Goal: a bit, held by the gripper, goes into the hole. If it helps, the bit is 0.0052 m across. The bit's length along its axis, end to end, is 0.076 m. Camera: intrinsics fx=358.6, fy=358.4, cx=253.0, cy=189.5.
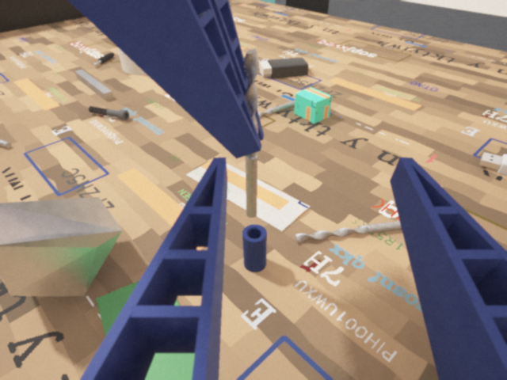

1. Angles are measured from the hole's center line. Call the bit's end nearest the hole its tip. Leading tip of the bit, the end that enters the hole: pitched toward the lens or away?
Away
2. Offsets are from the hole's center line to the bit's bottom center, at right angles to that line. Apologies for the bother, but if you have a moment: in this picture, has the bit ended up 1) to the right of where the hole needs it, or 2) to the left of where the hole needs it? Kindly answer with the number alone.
2
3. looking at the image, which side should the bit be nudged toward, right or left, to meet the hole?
right
